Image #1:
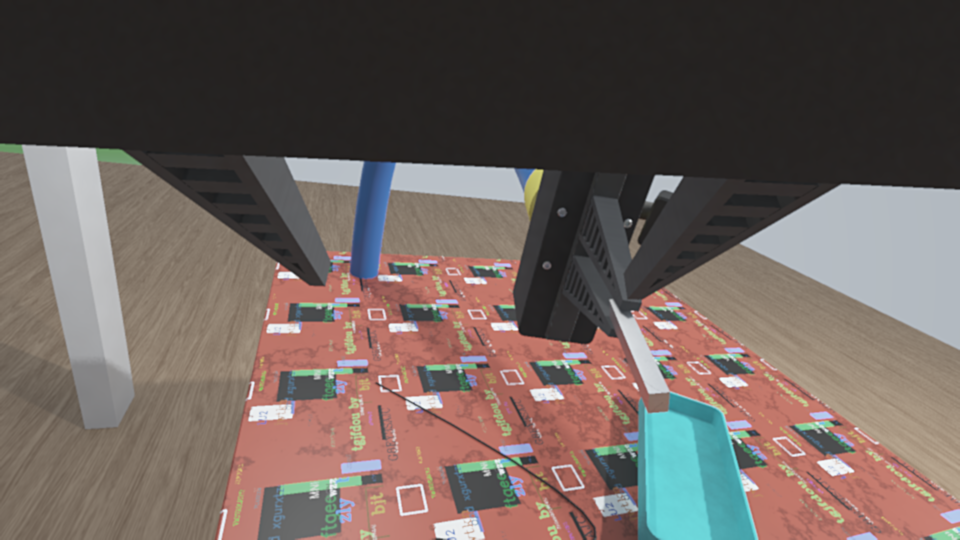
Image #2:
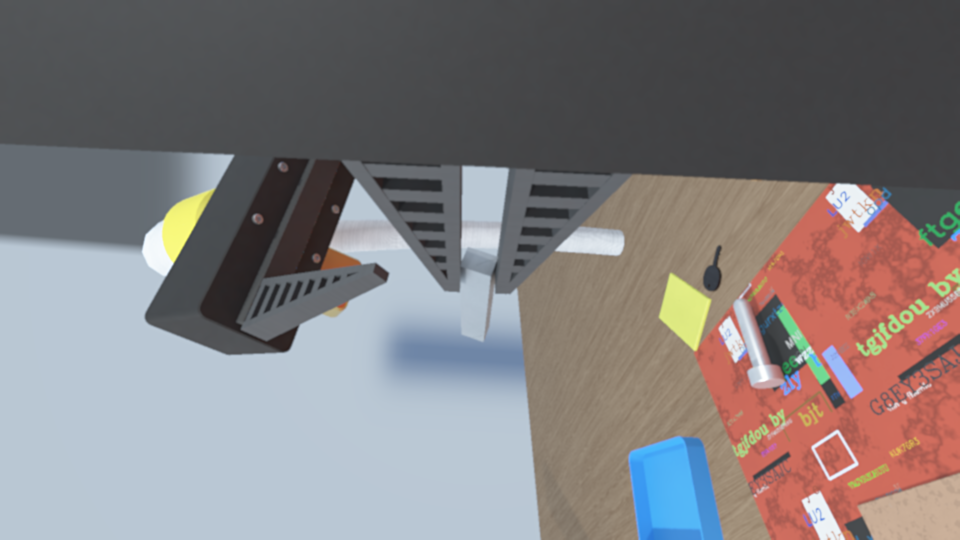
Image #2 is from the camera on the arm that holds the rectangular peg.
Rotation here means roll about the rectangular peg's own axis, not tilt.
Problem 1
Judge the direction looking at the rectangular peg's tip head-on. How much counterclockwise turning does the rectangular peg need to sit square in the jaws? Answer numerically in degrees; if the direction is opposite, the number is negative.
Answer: -18
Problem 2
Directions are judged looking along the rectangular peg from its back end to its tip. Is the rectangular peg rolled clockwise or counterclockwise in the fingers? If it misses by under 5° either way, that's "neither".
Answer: clockwise
